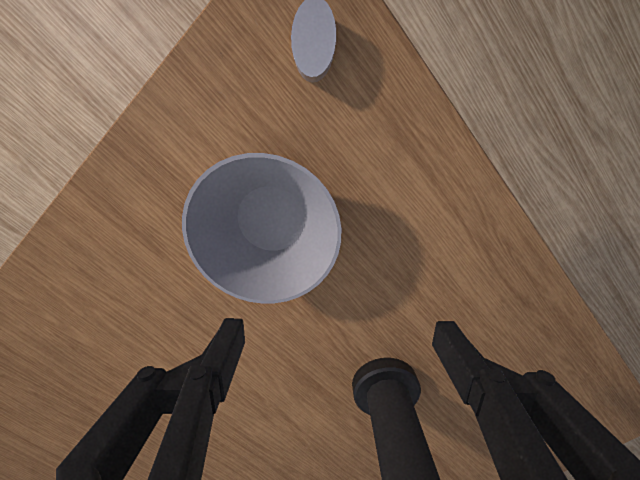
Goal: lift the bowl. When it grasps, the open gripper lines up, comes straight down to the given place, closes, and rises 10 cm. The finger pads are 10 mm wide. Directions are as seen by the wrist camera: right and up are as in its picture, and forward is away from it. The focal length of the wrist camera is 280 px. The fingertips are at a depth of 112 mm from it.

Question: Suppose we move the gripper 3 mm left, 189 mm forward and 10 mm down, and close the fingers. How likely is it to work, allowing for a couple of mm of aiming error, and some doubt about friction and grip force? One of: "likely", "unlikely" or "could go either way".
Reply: unlikely

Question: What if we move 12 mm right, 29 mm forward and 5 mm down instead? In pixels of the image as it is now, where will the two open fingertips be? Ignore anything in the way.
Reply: [283, 322] and [433, 324]

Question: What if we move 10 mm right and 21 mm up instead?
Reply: [270, 278] and [458, 281]
